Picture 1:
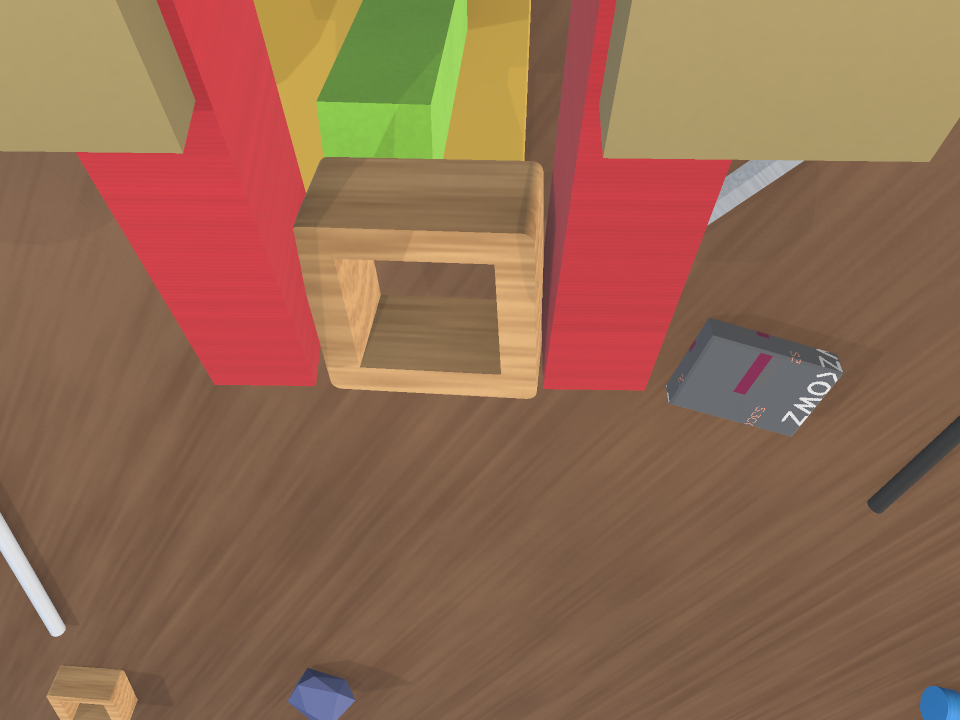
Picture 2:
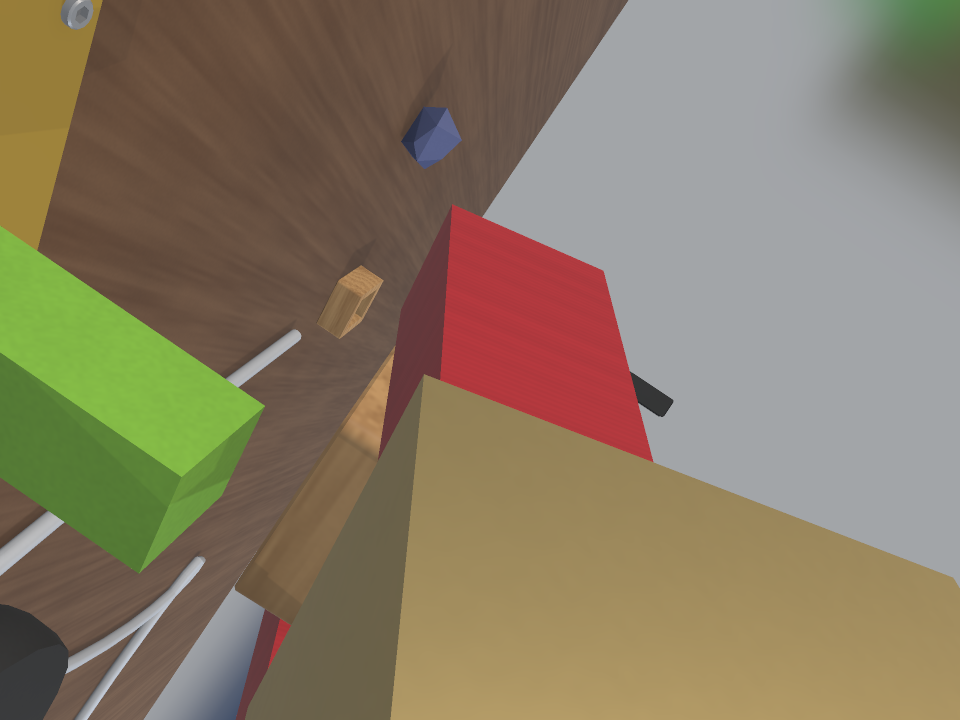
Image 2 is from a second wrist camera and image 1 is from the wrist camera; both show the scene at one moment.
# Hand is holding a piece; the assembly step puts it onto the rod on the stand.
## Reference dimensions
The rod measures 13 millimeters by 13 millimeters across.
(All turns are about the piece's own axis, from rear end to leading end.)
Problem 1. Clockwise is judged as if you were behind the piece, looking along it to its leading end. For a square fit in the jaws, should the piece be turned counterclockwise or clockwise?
clockwise
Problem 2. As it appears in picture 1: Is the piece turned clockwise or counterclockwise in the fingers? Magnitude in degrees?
counterclockwise, 4°
